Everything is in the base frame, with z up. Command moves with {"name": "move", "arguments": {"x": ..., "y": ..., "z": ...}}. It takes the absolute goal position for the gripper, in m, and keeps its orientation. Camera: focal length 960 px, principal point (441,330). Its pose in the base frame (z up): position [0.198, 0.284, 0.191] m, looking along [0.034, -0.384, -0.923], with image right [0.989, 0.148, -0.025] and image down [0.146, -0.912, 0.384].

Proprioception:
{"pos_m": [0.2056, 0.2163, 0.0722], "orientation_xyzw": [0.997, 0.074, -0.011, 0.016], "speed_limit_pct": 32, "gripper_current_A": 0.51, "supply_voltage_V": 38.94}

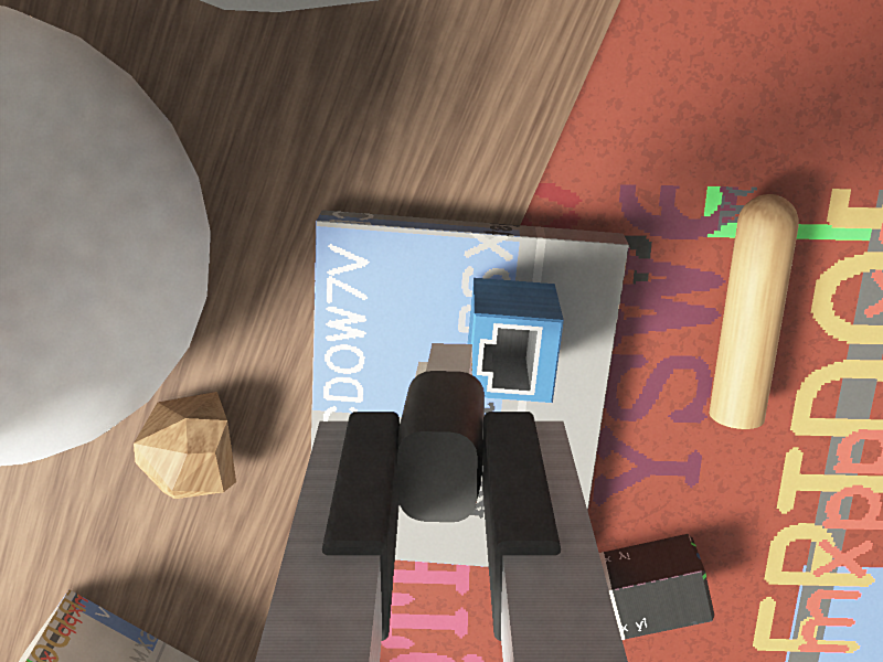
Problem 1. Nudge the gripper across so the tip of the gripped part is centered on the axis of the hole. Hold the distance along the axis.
{"name": "move", "arguments": {"x": 0.2176, "y": 0.2122, "z": 0.0722}}
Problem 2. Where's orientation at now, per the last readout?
[0.997, 0.074, -0.011, 0.016]
